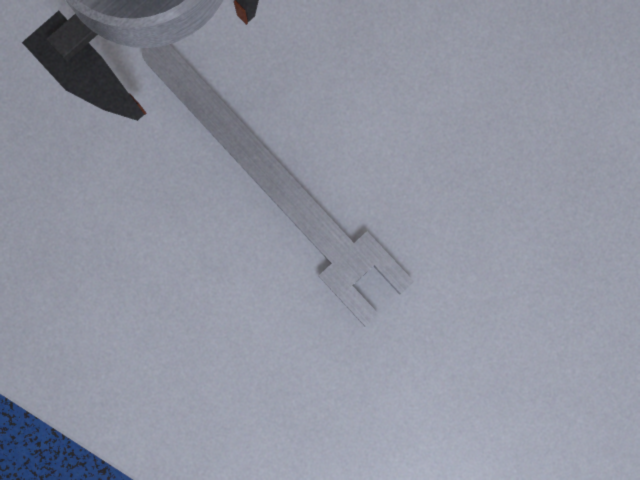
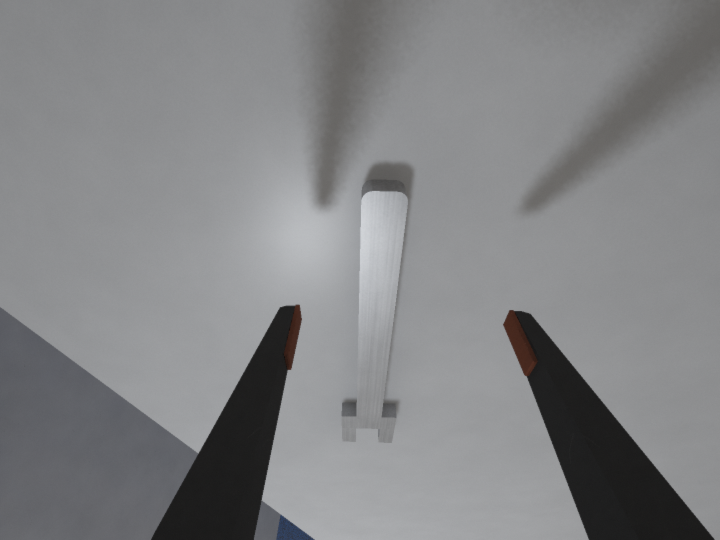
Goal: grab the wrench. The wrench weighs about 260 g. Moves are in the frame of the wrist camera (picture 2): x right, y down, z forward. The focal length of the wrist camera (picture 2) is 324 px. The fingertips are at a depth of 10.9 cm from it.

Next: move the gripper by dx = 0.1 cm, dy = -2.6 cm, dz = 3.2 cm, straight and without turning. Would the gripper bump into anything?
Yes

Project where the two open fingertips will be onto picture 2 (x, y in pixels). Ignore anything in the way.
(316, 243) and (474, 246)

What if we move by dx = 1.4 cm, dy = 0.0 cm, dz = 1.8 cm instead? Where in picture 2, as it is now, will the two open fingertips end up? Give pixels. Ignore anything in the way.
(343, 305) and (519, 310)

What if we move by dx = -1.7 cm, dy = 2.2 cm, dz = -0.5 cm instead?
(244, 380) and (458, 386)

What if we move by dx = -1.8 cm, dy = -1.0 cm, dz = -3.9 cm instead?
(187, 289) and (506, 297)

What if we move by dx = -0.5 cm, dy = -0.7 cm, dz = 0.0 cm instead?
(285, 290) and (490, 295)
